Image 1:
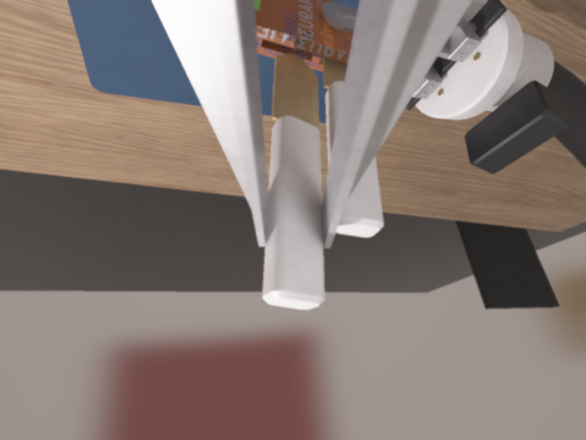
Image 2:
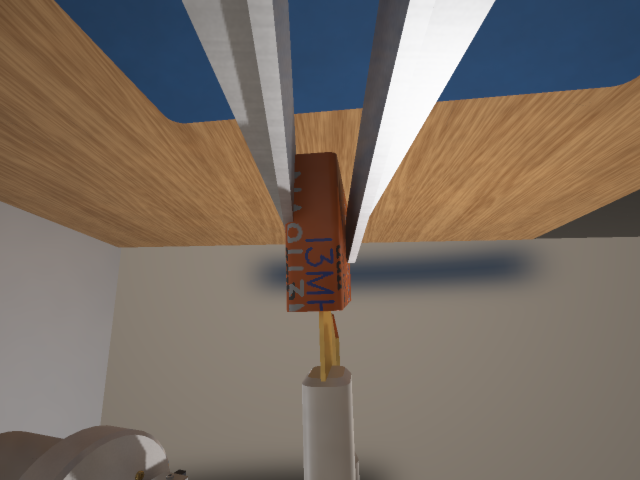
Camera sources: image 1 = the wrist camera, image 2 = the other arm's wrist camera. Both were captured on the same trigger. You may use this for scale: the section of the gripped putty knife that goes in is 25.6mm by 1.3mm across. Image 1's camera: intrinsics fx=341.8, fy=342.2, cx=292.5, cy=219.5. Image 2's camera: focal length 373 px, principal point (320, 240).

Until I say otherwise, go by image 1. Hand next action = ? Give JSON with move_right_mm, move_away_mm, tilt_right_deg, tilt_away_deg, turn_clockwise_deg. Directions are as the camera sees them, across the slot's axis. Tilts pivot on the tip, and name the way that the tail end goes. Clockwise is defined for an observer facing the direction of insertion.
{"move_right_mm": -5.3, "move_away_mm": -0.9, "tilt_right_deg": 0, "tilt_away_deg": 0, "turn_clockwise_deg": -13}
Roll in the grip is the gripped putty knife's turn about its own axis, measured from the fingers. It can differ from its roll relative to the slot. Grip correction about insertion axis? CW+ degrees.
-29°
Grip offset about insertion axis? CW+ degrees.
+29°
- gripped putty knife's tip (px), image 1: (297, 57)
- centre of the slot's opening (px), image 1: (287, 50)
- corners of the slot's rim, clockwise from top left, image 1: (262, 39), (314, 54), (311, 61), (260, 46)
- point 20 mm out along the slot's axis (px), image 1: (286, 75)
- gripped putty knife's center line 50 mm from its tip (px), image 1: (296, 127)
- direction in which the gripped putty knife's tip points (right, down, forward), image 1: [0.02, -0.88, 0.47]
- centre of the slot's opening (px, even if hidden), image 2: (333, 302)
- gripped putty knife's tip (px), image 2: (331, 313)
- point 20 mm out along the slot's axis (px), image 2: (335, 352)
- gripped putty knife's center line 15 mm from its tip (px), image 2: (332, 352)
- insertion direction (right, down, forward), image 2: [-0.03, -0.99, 0.13]
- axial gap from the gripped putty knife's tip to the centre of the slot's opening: 4.1 mm
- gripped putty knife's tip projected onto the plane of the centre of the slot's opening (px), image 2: (331, 303)
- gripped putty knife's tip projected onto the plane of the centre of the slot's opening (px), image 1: (297, 52)
